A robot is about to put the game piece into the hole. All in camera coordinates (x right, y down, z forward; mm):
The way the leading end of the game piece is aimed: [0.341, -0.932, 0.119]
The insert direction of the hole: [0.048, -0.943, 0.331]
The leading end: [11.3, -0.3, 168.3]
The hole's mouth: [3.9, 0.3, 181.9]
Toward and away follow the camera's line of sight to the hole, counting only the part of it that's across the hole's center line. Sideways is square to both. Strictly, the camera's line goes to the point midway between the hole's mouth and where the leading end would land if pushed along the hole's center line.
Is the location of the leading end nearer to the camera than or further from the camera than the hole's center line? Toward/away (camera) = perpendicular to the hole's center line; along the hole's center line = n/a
Nearer

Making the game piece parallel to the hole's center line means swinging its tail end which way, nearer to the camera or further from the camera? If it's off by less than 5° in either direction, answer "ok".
Nearer

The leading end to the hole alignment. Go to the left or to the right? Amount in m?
Left, 0.0080 m

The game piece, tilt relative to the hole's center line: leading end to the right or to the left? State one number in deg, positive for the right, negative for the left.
+18
